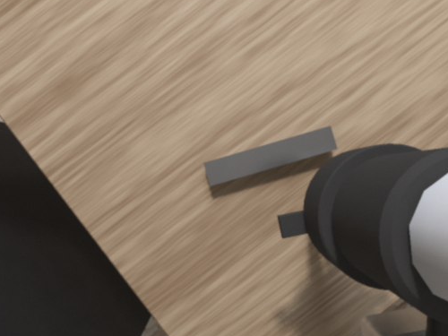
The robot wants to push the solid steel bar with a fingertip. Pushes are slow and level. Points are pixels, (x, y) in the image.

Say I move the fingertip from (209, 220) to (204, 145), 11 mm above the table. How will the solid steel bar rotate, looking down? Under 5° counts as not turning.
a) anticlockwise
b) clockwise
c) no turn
b
